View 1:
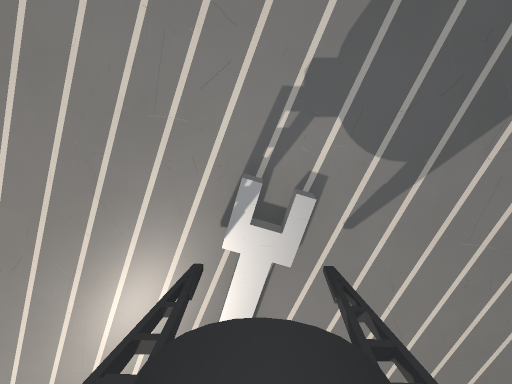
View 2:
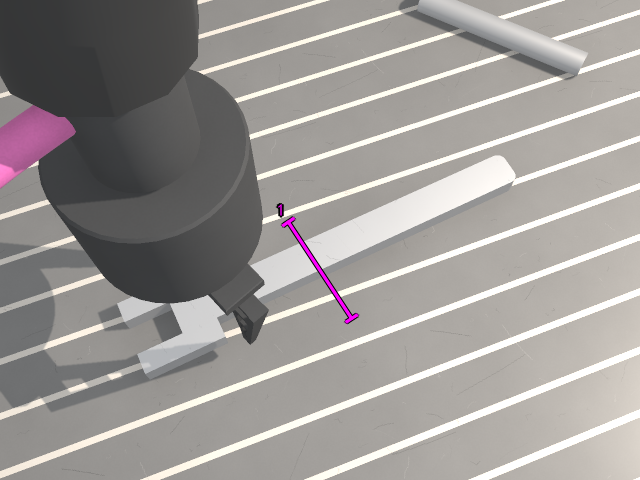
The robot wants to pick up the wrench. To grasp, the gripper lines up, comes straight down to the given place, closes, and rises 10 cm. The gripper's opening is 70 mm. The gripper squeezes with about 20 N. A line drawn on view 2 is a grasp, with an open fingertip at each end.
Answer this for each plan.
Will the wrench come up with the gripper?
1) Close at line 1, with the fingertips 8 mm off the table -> Yes.
